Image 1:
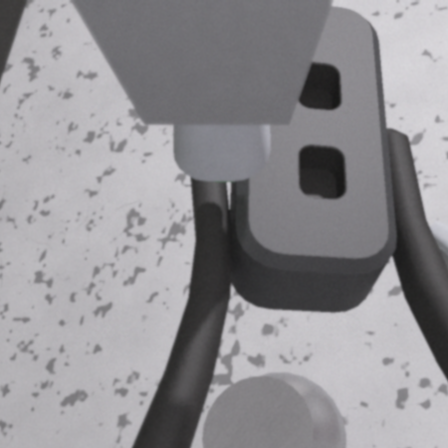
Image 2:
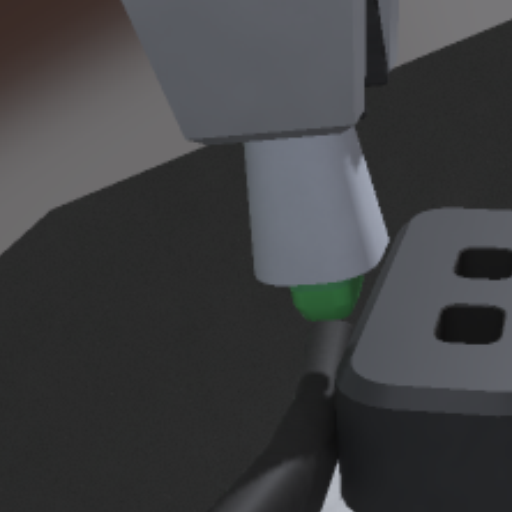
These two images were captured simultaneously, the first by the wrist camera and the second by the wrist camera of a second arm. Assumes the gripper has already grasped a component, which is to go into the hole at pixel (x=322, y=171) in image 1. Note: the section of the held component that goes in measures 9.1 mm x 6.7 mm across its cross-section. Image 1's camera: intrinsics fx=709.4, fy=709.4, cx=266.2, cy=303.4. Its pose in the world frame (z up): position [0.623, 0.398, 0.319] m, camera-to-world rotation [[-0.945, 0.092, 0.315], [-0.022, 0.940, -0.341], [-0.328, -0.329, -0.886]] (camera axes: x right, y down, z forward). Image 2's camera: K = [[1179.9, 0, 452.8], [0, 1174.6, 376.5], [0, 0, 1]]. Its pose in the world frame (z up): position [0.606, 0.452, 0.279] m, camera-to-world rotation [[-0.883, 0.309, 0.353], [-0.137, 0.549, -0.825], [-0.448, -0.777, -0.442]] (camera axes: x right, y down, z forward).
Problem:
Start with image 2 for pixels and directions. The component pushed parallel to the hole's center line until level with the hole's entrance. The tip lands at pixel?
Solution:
(333, 317)
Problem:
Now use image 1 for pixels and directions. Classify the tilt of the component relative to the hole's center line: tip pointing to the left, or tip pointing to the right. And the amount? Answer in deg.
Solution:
right, 7.1 degrees
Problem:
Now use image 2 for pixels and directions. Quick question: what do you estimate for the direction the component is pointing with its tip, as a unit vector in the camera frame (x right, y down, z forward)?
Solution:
[0.13, 0.87, 0.47]
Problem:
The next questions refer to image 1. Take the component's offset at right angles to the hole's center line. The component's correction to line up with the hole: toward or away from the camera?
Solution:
Away
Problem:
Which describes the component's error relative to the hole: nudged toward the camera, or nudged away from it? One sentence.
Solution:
It's nudged toward the camera.
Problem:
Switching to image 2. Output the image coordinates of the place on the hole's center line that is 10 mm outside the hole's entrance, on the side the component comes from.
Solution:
(471, 238)
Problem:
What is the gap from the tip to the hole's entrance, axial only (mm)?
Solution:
1 mm
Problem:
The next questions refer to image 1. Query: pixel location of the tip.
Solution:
(224, 161)
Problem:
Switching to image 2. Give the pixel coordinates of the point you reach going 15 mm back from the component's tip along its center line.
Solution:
(307, 177)
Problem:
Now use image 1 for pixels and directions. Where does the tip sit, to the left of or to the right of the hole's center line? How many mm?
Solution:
left, 15 mm
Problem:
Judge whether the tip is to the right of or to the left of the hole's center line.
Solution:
left
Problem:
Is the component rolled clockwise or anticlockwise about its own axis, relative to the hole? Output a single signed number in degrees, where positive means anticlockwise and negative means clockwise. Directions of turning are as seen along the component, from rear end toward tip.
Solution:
0.0
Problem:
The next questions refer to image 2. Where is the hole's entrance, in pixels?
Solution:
(470, 323)
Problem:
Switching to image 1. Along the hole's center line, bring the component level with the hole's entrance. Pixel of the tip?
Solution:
(223, 167)
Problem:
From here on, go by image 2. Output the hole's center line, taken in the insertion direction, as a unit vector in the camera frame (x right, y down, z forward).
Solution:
[0.00, 0.88, 0.48]
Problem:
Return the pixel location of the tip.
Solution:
(332, 305)
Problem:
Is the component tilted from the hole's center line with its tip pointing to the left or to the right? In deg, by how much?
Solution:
right, 7.3 degrees
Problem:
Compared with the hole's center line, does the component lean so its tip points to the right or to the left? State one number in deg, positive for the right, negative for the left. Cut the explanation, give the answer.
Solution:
7.3
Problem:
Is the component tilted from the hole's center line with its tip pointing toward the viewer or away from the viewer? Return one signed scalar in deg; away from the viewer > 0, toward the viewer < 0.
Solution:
-0.7
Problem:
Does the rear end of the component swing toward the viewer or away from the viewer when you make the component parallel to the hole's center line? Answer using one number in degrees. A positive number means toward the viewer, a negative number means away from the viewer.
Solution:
0.7
